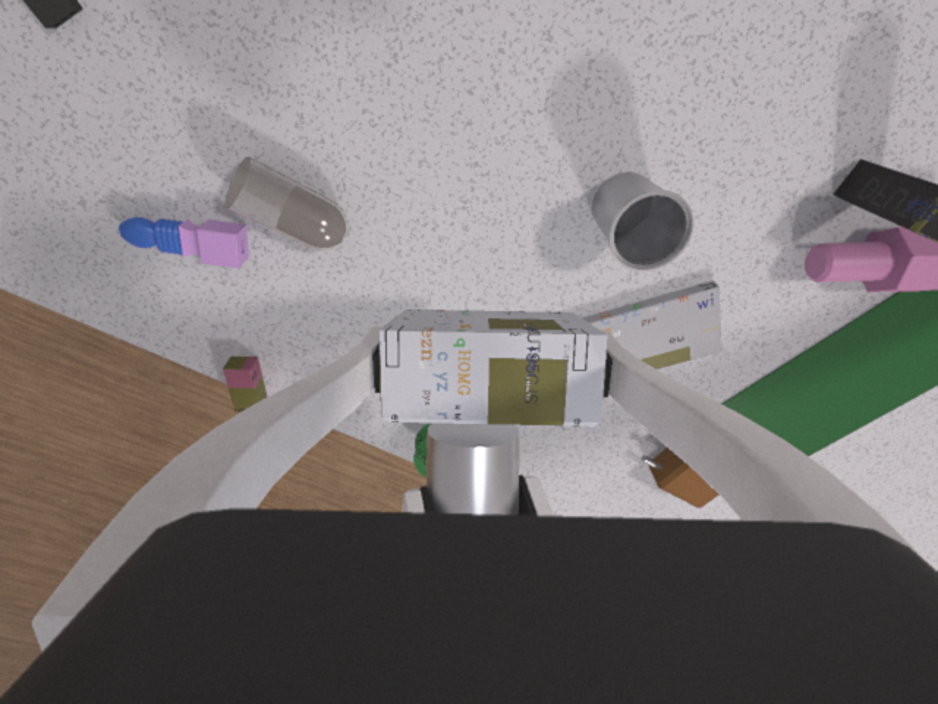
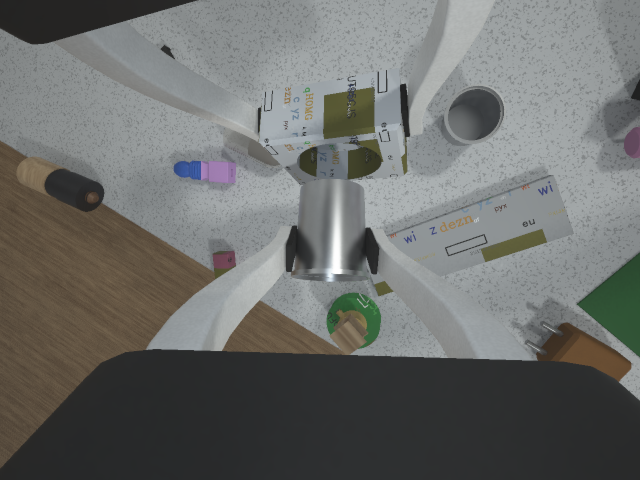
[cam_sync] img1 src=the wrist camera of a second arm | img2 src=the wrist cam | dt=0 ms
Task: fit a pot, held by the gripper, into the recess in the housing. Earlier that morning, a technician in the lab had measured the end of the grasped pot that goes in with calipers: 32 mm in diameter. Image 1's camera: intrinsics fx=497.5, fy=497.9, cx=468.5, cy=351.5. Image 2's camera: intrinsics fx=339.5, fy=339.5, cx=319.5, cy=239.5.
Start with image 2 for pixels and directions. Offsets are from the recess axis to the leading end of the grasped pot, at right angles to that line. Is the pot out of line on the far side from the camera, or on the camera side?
On the far side from the camera, 4.8 mm.

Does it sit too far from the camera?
Yes.

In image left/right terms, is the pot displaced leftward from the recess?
Yes

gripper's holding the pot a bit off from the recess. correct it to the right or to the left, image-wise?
to the right

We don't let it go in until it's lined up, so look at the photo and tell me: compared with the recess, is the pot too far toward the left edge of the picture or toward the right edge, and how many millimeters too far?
Toward the left edge, 3.1 mm
